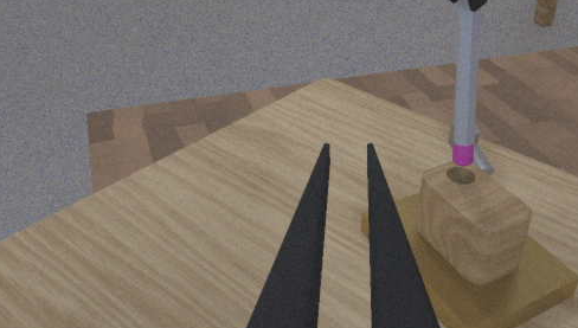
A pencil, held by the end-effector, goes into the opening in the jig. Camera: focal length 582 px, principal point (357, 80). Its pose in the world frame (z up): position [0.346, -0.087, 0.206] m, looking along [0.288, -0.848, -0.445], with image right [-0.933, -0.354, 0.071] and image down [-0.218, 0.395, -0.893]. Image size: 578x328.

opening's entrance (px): (461, 175)
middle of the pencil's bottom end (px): (462, 162)
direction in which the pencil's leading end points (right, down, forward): [0.02, 0.94, 0.33]
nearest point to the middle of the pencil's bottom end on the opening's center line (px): (463, 161)
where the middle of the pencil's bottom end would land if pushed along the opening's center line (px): (460, 176)
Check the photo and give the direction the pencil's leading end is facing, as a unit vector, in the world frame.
[-0.13, 0.09, -0.99]
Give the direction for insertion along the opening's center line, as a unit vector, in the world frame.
[0.00, 0.00, -1.00]
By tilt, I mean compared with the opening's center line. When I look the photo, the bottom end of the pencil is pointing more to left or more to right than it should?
right
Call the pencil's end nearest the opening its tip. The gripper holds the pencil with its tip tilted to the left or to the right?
The tip is tilted to the right.
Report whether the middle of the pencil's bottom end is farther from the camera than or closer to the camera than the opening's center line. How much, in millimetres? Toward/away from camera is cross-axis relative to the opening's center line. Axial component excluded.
closer, 0.8 mm
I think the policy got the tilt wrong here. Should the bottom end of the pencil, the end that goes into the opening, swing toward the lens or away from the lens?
away
